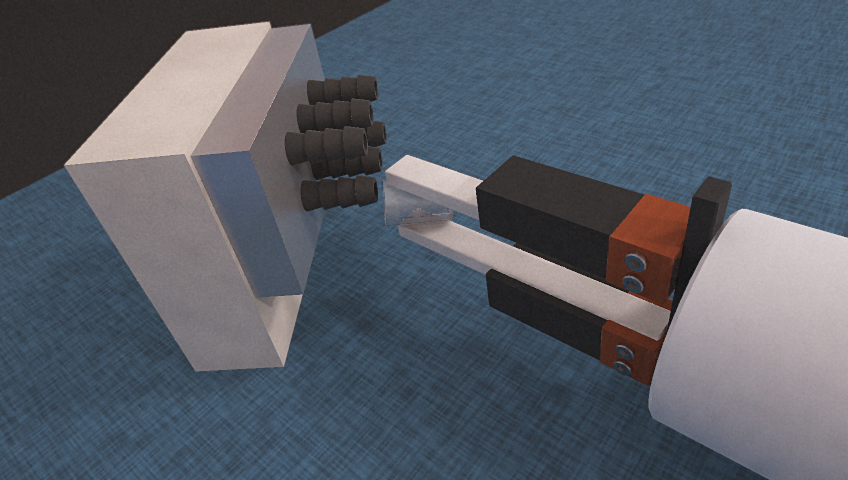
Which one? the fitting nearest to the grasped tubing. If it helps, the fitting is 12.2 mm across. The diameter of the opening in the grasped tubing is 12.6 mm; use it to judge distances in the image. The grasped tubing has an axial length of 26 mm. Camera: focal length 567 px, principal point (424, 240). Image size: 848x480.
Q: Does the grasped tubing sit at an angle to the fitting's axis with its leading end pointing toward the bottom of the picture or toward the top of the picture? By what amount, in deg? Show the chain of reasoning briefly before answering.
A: Leading end at (383, 203)
10 mm back along its center line: (409, 201)
If it were straight, that would be at (409, 201)
The difference has a component of 0.2 px toward the top of the picture
At about 2.59 px/mm, that's 0.2 / 2.59 = 0.1 mm
Its back end leans asin(0.1 / 10) = 1° that way, so its leading end points toward the bottom of the picture
Answer: Down, 1 deg
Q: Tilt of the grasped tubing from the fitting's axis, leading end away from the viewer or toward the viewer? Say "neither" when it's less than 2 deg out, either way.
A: Toward
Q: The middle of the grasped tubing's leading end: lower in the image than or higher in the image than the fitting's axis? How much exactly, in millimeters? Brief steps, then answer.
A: Leading end at (383, 203), fitting at (375, 189)
Gap along the axis ≈ 1.9 mm
Pushed straight on, it lands at (378, 204)
Its miss has a component of 14.5 px toward the bottom of the picture
Scale that way ≈ 2.62 px/mm
Offset = 14.5 / 2.62 = 5.5 mm
Answer: Lower, 5.5 mm
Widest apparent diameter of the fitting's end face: 25 px
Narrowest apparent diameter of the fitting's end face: 4 px
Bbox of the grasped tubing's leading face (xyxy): [381, 180, 386, 226]
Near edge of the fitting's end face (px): (373, 189)
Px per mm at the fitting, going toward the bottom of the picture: 2.7
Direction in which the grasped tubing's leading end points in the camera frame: [-0.99, 0.10, -0.10]
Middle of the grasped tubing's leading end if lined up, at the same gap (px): (380, 189)
